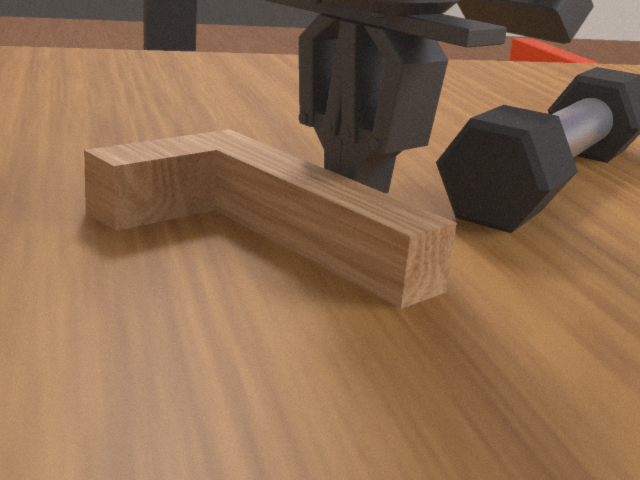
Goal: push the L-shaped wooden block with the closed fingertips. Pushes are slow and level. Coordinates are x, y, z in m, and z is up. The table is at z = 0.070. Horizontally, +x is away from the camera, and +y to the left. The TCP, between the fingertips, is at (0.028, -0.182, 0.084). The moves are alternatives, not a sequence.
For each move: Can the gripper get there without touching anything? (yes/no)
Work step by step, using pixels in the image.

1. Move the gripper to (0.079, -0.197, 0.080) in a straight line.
Path of the gripper's tip: (356, 191) to (383, 167)
Height above the table: 0.014 m to 0.010 m
Nothing is in the way.
Answer: yes

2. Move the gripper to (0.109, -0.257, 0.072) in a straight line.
Path of the gripper's tip: (356, 191) to (497, 173)
Height above the table: 0.014 m to 0.002 m
After 0.028 m, a finger hits the dumbbell at (462, 137).
Answer: no
